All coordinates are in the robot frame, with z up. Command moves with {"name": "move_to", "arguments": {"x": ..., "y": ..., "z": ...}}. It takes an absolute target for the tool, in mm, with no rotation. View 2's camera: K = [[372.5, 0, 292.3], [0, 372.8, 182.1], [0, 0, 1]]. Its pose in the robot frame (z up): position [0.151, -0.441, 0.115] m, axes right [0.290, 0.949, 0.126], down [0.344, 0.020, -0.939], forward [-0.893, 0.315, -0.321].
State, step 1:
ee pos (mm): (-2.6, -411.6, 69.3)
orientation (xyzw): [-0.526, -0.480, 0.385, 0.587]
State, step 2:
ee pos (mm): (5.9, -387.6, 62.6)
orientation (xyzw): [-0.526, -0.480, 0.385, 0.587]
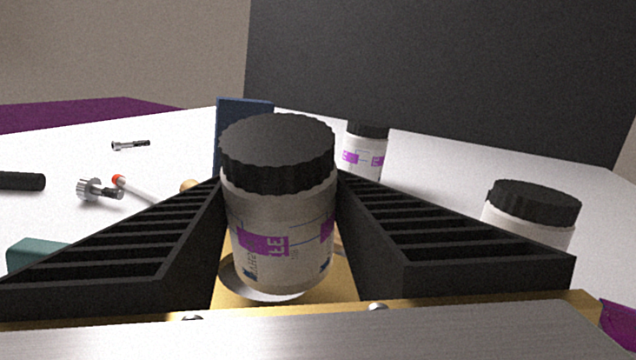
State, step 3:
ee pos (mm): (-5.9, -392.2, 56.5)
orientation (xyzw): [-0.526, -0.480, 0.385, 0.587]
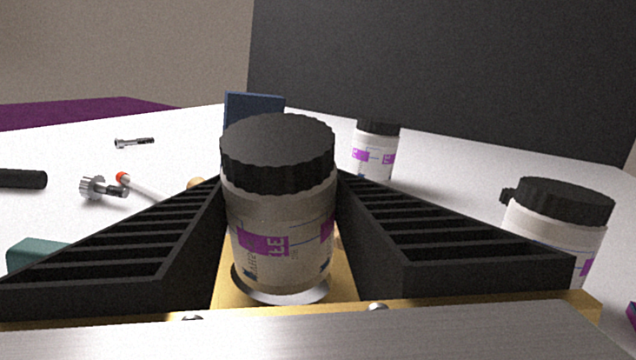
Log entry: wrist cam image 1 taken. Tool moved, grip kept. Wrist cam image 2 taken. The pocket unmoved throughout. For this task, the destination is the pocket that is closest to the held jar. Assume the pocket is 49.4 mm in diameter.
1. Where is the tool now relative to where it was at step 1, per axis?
(-3.3, 19.4, -12.8)
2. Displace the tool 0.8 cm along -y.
{"name": "move_to", "arguments": {"x": -5.9, "y": -400.2, "z": 56.5}}
